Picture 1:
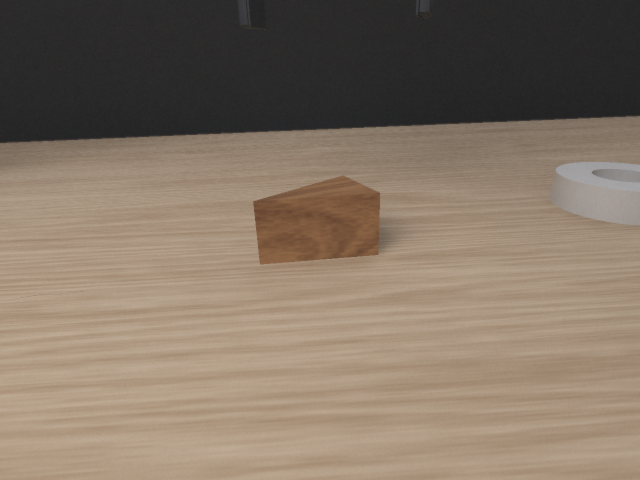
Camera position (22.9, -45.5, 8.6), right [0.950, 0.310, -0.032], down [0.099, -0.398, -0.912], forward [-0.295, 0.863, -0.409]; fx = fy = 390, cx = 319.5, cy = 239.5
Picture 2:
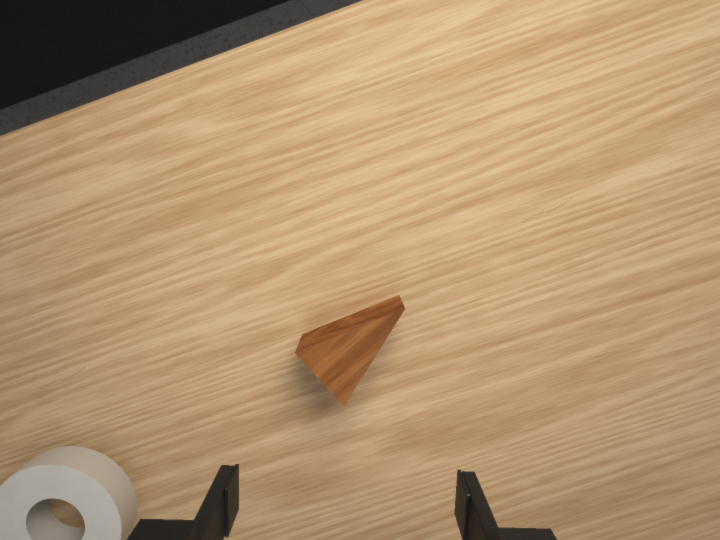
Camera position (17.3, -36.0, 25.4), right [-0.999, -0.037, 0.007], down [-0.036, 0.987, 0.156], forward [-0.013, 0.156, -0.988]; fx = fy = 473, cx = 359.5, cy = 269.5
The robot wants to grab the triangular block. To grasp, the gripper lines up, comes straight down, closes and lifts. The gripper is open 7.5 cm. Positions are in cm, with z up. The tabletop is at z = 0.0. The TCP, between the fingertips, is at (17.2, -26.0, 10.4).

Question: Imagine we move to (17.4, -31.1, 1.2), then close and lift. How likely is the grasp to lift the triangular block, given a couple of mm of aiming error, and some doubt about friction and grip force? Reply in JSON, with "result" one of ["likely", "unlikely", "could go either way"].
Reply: {"result": "likely"}

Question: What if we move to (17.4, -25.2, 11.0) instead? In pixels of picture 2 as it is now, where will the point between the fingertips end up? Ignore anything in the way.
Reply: (340, 521)

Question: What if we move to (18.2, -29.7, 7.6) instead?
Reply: (326, 359)
